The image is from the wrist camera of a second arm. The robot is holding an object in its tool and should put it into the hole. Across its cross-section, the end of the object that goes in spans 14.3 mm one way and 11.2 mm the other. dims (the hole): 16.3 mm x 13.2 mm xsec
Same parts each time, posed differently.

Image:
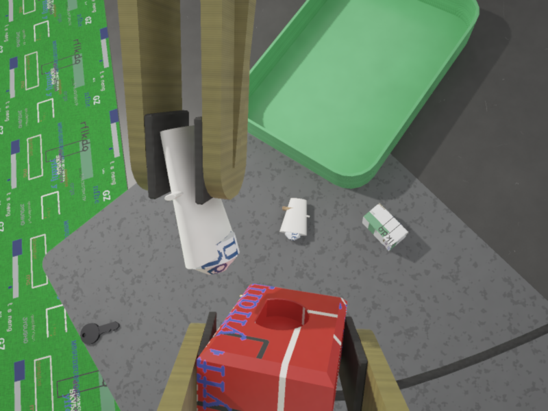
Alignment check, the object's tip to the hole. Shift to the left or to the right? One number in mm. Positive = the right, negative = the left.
+17
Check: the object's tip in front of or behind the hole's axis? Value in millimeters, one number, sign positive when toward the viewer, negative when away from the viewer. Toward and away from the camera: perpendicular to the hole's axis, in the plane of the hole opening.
-5
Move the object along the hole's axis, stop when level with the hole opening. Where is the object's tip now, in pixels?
(216, 303)

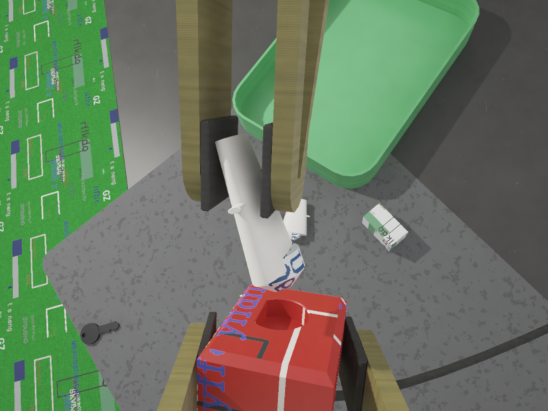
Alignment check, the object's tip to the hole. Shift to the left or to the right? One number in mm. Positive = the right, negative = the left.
0
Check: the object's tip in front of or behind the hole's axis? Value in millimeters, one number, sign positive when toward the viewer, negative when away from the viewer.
+5
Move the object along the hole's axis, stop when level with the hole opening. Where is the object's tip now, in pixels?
(280, 322)

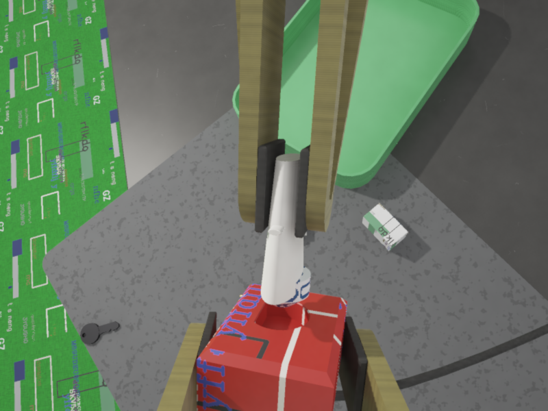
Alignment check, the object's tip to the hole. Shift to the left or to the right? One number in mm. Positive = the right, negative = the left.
-1
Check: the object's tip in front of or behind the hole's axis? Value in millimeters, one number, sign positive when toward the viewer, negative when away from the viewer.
0
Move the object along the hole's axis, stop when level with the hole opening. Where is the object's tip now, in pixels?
(281, 313)

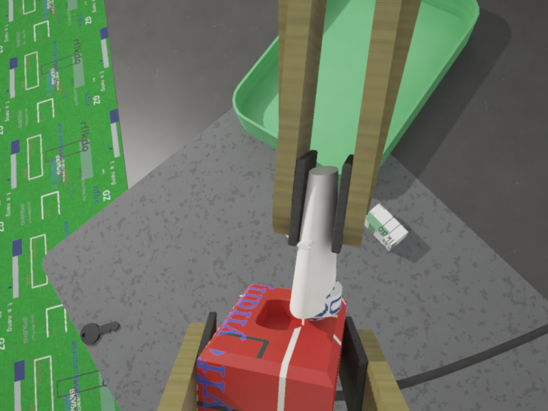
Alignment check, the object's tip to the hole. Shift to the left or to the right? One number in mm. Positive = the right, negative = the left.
-9
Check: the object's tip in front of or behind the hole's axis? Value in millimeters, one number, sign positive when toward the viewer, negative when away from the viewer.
+1
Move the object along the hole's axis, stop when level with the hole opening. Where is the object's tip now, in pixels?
(311, 318)

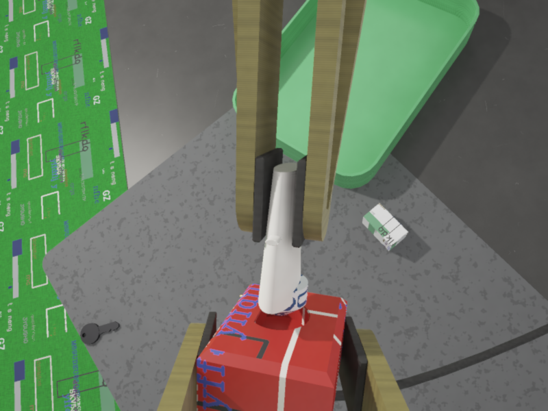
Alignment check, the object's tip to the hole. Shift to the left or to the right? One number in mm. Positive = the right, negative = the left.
0
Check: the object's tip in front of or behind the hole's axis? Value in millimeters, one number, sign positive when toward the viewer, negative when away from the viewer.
0
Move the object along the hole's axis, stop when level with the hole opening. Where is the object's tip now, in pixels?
(279, 313)

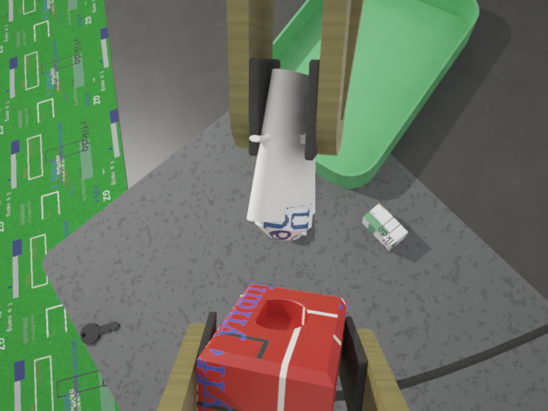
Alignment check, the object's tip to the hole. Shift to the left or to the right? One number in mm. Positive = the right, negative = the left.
+1
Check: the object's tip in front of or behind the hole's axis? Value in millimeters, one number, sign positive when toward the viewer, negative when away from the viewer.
+3
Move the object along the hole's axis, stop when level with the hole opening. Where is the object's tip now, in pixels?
(277, 318)

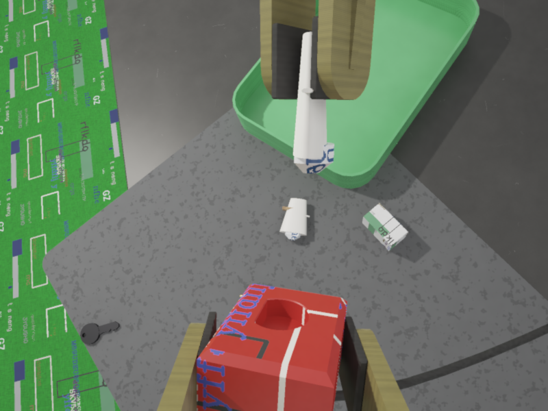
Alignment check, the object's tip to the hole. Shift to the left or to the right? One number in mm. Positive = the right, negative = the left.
-6
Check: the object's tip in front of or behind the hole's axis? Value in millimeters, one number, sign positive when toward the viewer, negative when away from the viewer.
-26
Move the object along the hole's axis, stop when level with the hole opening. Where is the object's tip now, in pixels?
(302, 275)

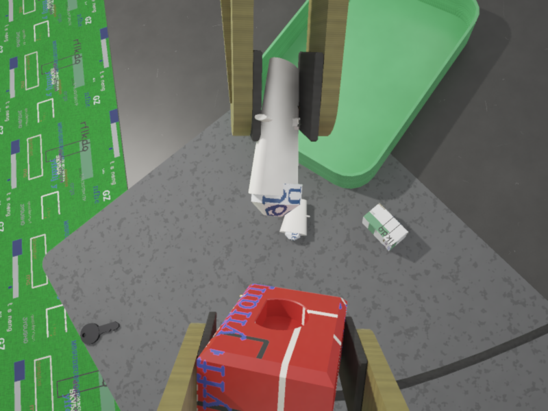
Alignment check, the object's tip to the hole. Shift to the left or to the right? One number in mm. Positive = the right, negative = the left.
+3
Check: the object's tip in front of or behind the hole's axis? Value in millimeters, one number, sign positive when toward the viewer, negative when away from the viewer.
-5
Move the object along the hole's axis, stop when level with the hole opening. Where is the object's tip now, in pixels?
(268, 302)
